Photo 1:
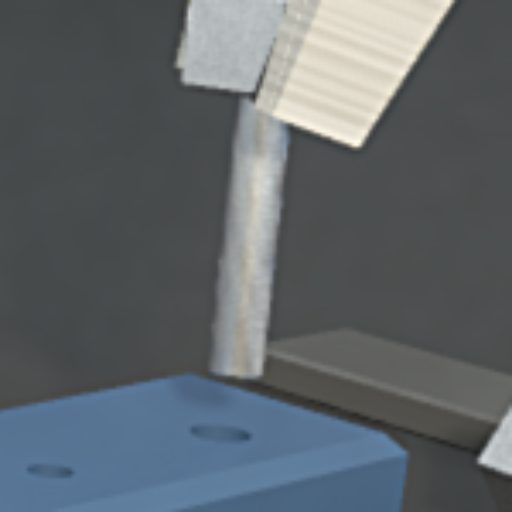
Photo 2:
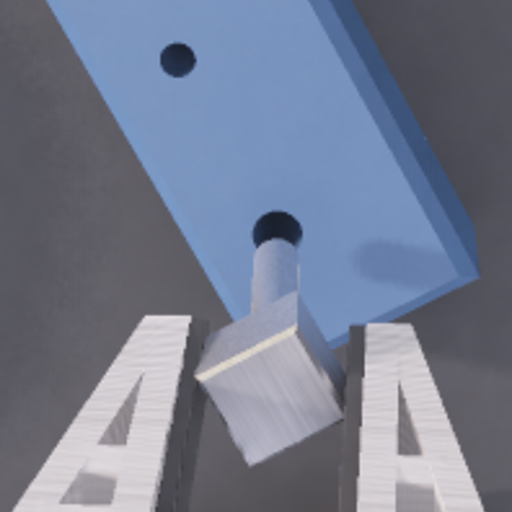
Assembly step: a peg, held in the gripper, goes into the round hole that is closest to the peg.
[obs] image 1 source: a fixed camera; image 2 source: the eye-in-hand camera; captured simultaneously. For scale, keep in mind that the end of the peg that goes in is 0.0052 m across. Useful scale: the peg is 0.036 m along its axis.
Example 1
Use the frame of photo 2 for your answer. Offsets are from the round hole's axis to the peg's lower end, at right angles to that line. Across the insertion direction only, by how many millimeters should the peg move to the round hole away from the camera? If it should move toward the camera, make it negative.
-0.8 mm
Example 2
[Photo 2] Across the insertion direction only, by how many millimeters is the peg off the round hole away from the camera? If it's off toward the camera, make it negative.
+0.8 mm
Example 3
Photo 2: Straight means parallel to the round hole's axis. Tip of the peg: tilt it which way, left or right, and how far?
3.8° to the right
